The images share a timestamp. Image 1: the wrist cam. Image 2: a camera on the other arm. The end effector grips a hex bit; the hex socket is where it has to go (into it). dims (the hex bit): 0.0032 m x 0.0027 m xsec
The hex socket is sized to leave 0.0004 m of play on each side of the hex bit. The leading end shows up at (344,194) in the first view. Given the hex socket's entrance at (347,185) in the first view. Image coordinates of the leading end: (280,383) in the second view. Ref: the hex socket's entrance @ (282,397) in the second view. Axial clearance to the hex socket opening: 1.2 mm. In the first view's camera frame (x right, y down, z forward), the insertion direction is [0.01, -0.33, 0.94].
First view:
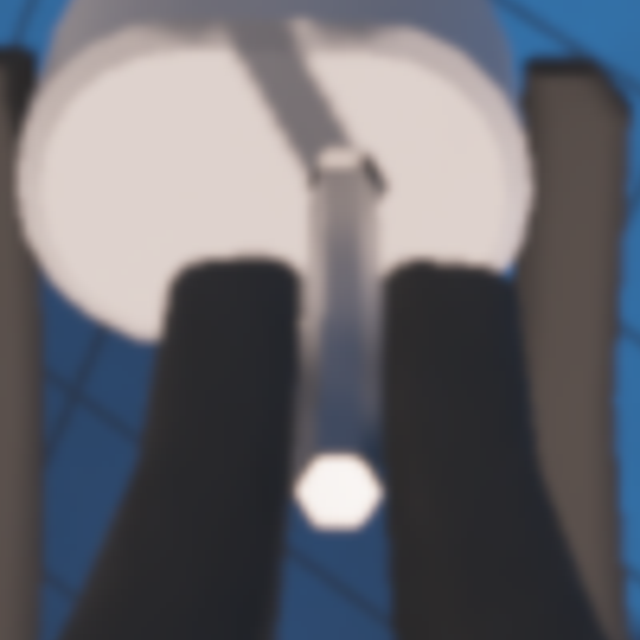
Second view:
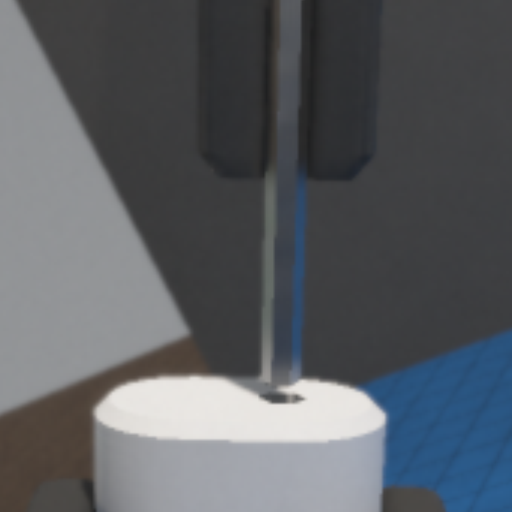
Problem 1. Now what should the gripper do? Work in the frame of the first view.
It's lined up and straight, so push it straight in.
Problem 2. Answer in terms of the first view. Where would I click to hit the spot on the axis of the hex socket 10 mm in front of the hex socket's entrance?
(347,267)
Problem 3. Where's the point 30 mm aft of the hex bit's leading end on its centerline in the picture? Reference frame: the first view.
(338,483)
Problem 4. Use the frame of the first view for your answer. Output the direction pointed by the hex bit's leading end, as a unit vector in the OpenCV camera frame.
[0.01, -0.33, 0.95]
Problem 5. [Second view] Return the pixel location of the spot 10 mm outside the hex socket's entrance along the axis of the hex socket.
(285,276)
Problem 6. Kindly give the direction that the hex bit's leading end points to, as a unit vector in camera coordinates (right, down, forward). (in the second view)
[-0.02, 0.96, 0.29]
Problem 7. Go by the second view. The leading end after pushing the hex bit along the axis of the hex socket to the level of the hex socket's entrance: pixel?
(280,397)
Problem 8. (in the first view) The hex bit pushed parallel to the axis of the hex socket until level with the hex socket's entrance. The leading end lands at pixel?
(344,184)
